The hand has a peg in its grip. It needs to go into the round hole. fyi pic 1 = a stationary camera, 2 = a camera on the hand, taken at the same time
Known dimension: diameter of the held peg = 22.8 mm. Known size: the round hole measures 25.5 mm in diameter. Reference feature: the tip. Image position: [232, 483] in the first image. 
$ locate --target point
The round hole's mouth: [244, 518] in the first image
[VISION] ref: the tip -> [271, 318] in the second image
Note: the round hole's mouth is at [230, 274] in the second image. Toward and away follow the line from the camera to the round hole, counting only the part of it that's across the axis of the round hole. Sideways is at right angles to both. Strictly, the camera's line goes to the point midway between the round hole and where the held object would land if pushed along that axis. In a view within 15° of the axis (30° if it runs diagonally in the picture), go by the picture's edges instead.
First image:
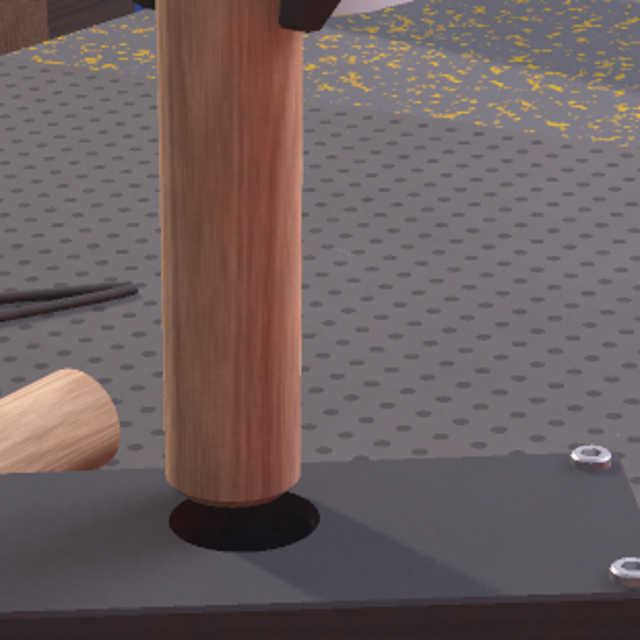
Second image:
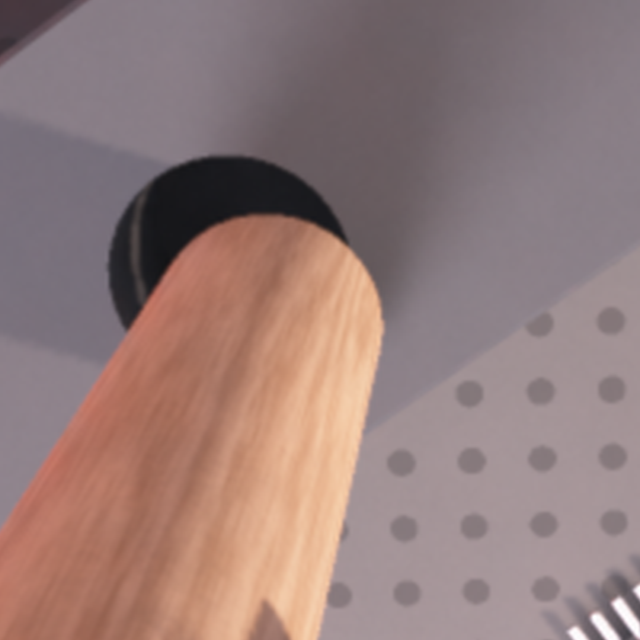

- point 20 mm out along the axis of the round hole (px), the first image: [241, 410]
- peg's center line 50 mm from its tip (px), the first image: [230, 202]
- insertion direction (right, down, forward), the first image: [0.06, 0.89, 0.45]
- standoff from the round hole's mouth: 3.9 mm
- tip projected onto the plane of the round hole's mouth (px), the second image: [276, 307]
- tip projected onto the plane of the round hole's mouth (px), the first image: [233, 504]
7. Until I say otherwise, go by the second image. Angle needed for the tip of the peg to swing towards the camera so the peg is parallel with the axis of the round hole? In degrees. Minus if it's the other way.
-1
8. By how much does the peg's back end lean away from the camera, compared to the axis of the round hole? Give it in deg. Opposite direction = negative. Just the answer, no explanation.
1
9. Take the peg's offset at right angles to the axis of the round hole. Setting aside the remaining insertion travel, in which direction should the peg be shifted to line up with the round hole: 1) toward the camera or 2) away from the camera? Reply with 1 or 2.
1
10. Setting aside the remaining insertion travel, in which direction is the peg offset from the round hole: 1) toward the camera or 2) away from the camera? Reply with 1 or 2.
2
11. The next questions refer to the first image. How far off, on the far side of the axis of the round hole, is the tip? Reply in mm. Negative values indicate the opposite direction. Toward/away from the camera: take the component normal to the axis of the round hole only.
5.5
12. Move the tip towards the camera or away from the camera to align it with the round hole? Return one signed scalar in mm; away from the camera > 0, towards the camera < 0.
-5.5
